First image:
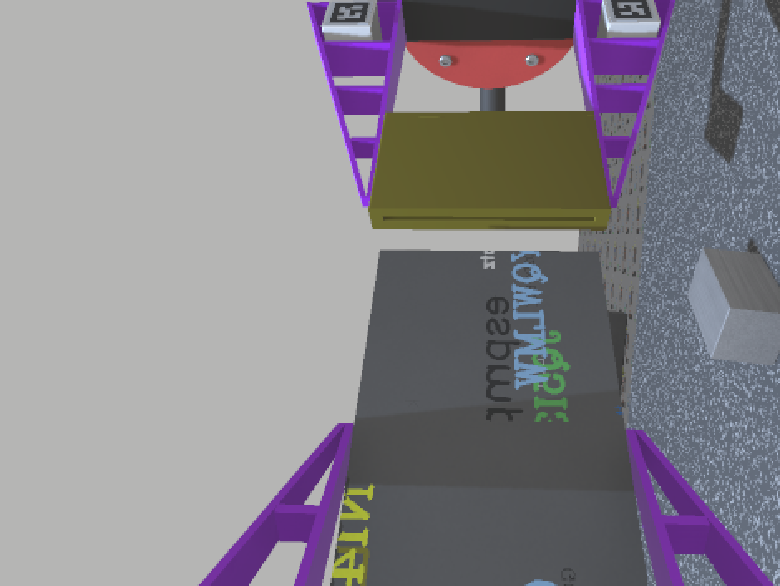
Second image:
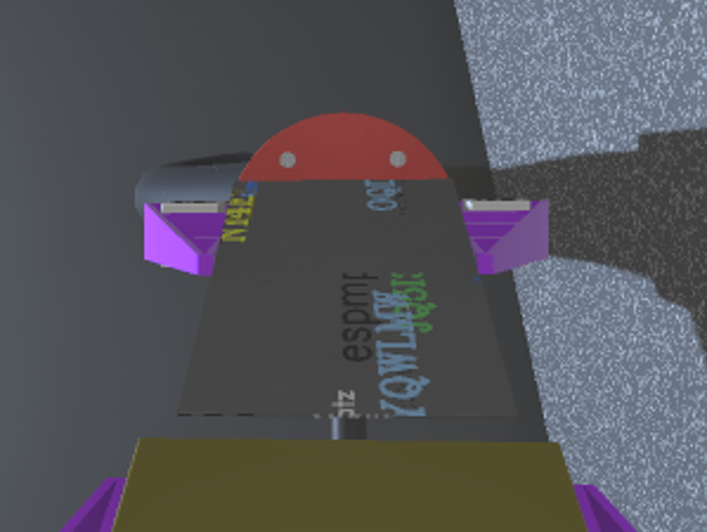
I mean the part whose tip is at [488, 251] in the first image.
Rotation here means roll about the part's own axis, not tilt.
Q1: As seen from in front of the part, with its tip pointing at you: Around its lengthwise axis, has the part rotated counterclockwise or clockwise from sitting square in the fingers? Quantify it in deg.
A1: 0.0 degrees
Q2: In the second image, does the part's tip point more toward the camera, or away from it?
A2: Toward
